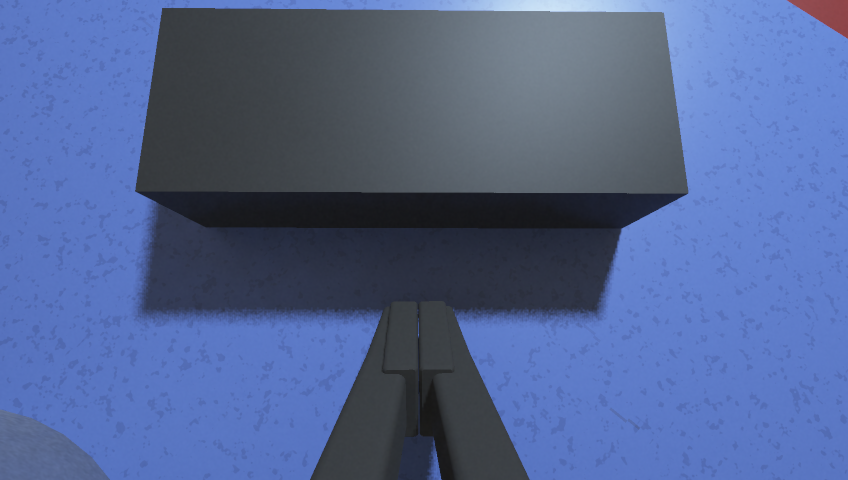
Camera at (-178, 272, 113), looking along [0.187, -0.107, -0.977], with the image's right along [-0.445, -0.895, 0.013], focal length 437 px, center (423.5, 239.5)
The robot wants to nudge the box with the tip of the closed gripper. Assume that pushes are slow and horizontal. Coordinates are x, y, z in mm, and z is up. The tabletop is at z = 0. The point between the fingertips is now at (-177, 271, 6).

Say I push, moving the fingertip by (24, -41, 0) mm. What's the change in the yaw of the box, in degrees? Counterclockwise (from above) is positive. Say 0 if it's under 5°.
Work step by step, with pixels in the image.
The push goes from (418, 330) to (516, 173).
In the image, it goes mostly up.
The center of mass is at (415, 129). Projected to the push's height, it's at (415, 145).
The push's line passes right of the center of mass.
Pushing up, right of the center of mass, turns it counterclockwise.
Answer: 19
